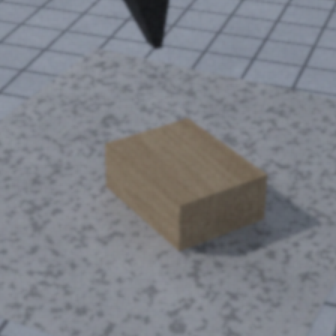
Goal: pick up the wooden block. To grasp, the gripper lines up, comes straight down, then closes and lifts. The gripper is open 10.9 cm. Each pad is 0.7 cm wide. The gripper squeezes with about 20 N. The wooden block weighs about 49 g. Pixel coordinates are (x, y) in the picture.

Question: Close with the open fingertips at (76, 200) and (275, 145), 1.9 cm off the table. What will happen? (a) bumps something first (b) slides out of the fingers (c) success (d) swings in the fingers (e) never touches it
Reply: c
